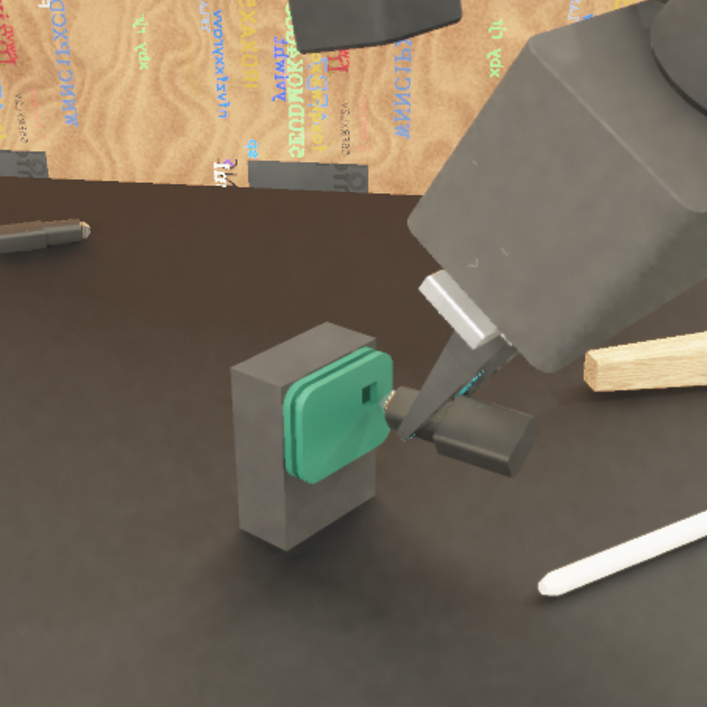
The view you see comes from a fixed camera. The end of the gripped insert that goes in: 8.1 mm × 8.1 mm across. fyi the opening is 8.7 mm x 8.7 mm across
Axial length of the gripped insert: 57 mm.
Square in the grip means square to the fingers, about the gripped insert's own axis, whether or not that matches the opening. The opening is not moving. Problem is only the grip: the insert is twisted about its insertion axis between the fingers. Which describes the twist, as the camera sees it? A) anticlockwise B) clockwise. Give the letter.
A
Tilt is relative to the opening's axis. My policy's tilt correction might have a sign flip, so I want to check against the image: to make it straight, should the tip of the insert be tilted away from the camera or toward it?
The tip should be tilted away from the camera.
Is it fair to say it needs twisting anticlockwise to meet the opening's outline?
No
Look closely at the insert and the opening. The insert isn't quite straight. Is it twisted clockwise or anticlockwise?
anticlockwise
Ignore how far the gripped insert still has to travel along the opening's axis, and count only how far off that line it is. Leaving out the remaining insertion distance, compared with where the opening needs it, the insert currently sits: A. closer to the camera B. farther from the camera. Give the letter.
B
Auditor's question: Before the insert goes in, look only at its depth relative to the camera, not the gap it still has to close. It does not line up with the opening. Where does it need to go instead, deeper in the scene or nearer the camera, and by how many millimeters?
Nearer the camera, 5.4 mm
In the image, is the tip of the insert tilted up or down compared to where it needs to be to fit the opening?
down
